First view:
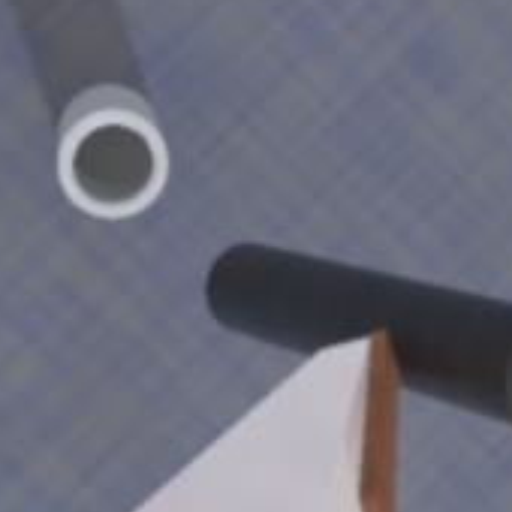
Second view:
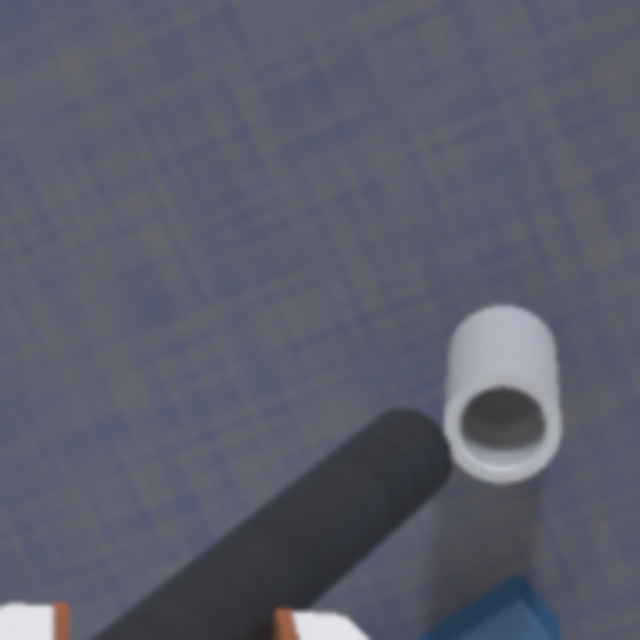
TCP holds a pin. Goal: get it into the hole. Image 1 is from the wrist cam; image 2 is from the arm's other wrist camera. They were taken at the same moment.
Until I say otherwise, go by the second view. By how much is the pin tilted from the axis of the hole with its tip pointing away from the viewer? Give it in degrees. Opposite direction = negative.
+2
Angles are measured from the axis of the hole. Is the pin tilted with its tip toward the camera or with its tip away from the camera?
It's tilted 2° with its tip away from the camera.
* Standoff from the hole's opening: 37.5 mm
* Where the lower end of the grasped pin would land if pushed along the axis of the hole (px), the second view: (419,332)
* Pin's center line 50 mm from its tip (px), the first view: (492,357)
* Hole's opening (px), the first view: (113,164)
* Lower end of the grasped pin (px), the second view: (407,454)
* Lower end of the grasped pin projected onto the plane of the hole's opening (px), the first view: (220,219)
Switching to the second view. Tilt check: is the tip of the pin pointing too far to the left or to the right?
right
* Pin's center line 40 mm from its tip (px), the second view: (230,603)
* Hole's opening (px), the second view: (502,428)
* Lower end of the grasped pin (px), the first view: (247,287)
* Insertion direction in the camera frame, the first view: [-0.15, -0.10, 0.98]
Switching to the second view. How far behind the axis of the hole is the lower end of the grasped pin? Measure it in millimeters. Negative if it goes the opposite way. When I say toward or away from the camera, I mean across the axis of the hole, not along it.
-11.3
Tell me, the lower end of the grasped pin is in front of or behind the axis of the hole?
In front
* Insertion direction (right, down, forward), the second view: [0.12, -0.42, 0.90]
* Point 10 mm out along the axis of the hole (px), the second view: (502,460)
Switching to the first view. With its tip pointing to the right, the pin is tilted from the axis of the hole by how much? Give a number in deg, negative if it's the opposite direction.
-19
